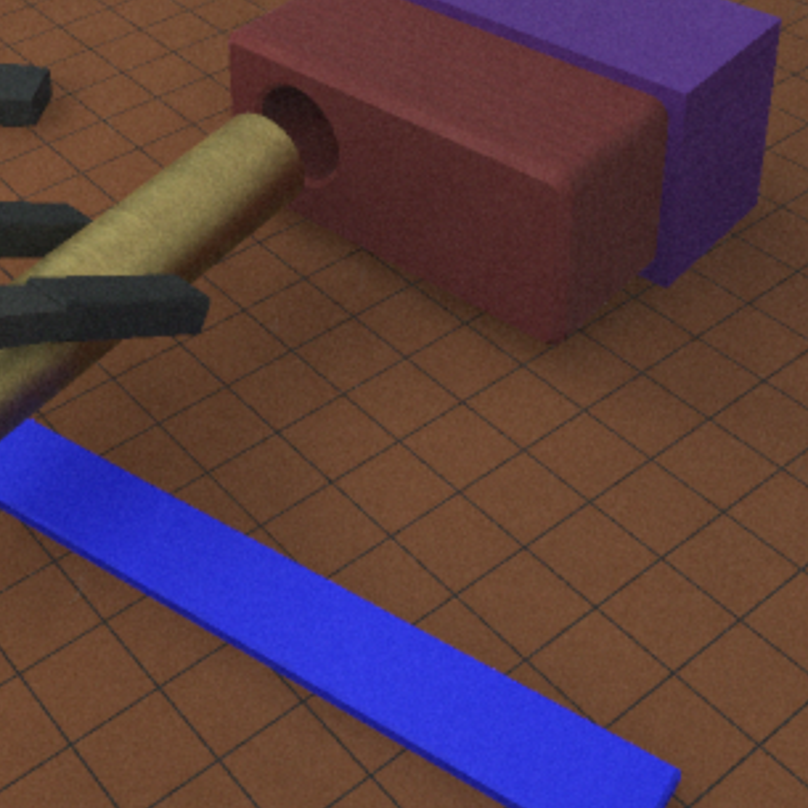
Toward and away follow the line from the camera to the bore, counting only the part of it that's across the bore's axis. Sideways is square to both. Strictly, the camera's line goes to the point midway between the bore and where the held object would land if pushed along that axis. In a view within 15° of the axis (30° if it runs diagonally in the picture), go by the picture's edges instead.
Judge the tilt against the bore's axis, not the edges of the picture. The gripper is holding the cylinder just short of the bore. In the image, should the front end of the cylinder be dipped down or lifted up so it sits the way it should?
down
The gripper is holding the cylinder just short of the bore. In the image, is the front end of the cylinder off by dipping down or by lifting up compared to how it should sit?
up
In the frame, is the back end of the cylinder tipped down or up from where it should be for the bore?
down
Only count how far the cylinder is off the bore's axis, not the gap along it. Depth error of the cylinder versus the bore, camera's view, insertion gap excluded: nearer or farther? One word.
nearer
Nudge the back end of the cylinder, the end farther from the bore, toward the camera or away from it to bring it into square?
Away from it
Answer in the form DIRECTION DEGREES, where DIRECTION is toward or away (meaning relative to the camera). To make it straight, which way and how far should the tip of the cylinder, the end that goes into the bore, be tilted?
toward 3
